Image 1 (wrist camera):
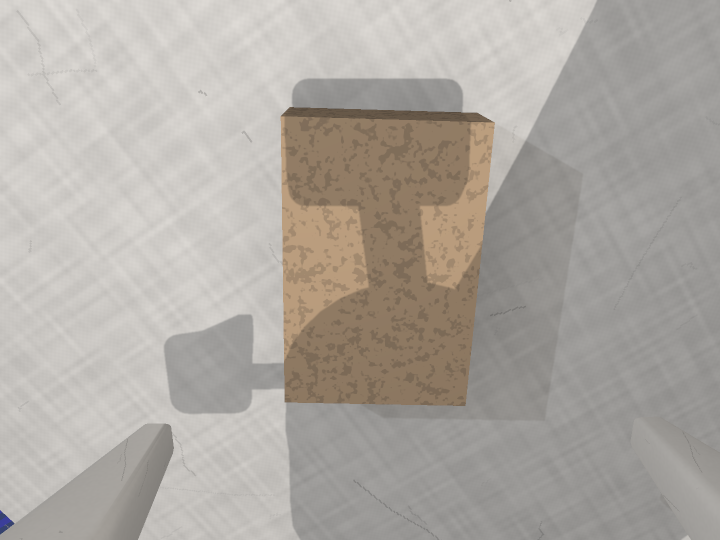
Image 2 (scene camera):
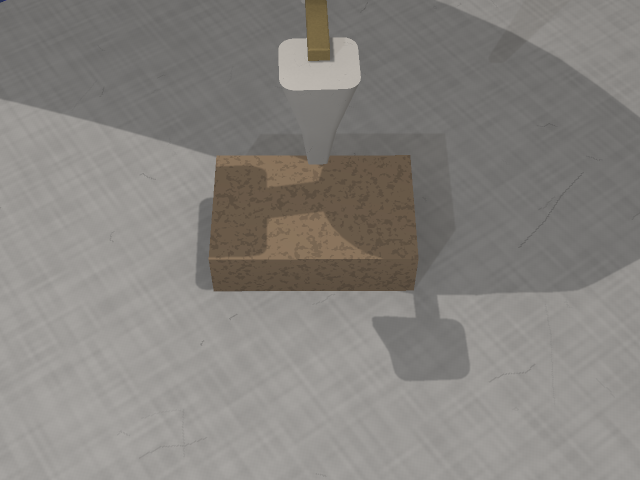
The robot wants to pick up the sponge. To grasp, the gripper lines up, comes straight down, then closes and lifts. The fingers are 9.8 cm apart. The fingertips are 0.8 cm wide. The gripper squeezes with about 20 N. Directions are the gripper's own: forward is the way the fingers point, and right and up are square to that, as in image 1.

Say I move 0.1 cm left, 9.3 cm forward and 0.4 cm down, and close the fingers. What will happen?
The fingers miss it, and close on air.

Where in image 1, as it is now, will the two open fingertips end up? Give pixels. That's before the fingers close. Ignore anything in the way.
(242, 290) and (517, 286)

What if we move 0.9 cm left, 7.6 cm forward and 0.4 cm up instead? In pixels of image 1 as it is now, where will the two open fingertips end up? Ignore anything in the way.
(206, 288) and (507, 284)

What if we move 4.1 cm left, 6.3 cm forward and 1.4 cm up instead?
(88, 275) and (414, 271)

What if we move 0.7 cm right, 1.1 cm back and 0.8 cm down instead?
(195, 504) and (681, 496)
